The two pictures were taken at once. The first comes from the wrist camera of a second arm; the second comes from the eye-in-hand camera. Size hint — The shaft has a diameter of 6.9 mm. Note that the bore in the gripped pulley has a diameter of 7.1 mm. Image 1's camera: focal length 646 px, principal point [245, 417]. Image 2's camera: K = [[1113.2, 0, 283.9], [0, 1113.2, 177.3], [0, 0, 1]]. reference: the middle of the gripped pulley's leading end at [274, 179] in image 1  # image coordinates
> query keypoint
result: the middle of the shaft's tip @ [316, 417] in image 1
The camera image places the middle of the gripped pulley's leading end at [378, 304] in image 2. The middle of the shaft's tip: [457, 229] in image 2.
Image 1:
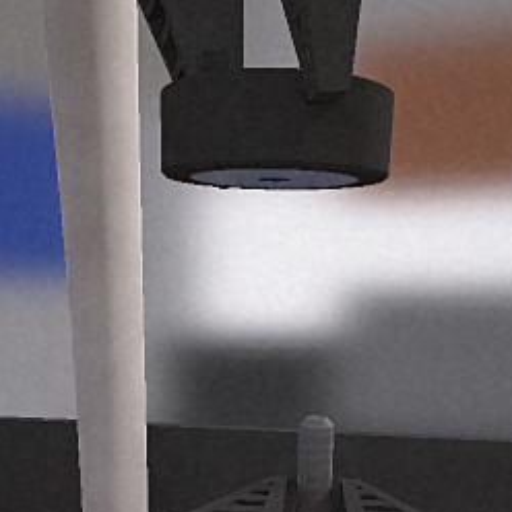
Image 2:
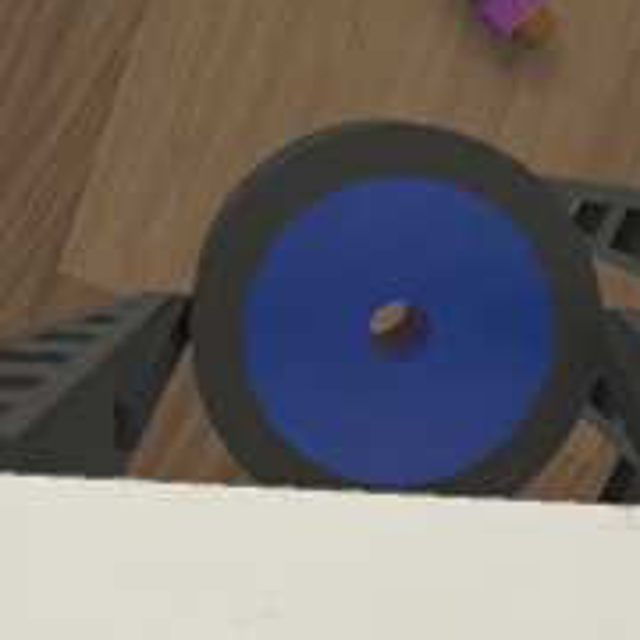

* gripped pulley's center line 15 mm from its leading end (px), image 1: [276, 101]
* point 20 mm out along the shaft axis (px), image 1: [319, 316]
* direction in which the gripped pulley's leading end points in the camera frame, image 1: [-0.02, 0.97, 0.25]
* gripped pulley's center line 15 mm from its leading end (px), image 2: [399, 332]
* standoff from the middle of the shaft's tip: 47 mm
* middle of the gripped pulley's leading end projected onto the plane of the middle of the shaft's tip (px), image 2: [344, 244]
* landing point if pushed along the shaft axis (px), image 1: [270, 401]
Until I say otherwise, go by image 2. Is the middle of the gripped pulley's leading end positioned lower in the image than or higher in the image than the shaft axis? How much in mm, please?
lower, 2 mm
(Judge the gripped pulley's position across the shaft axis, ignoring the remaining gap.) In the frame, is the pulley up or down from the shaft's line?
It's down from the line in the frame.
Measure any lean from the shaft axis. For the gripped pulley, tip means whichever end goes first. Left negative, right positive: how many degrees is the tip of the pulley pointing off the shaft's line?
-2.3°
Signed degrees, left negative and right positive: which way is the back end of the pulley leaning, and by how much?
+2.3°
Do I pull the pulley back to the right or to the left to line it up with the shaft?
right
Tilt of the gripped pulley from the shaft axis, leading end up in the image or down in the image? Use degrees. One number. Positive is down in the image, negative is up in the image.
0.2
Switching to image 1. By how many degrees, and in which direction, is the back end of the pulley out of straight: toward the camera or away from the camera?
2.0°, toward the camera
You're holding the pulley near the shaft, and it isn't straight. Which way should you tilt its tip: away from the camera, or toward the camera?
toward
